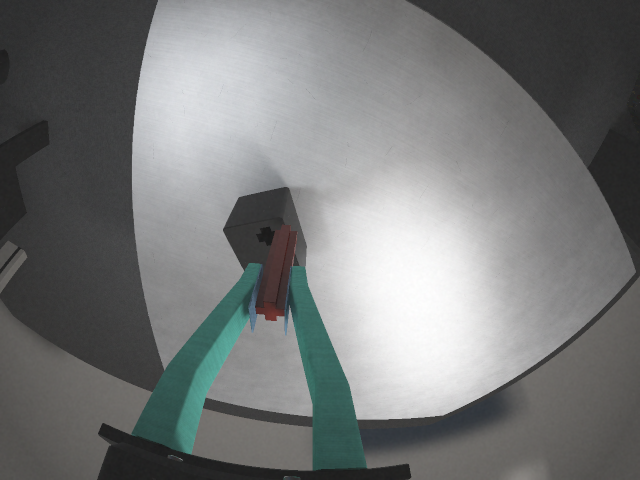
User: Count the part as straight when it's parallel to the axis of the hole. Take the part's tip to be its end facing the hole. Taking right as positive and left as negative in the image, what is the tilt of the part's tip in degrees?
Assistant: 2.0°
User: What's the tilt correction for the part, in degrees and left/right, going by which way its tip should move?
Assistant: 2.0° left
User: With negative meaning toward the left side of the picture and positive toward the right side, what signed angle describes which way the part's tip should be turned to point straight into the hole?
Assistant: -2.0°
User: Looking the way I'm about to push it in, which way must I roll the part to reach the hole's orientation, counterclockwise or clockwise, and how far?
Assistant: Counterclockwise, 16.1°.
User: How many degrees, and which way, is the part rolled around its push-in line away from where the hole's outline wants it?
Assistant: 16.1° clockwise.
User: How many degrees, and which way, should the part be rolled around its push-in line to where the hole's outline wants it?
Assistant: 16.1° counterclockwise.
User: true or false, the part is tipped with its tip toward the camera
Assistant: false
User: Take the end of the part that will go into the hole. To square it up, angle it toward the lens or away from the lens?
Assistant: Toward the lens
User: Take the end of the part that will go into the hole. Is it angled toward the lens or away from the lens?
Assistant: Away from the lens
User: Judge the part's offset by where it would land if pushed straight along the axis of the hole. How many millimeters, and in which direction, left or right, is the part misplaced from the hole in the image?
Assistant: 14.0 mm, right
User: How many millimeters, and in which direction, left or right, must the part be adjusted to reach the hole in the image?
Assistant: 14.0 mm, left
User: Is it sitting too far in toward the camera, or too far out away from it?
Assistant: Too far in toward the camera
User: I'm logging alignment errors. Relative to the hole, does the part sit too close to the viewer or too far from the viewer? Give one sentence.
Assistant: It sits too close to the viewer.
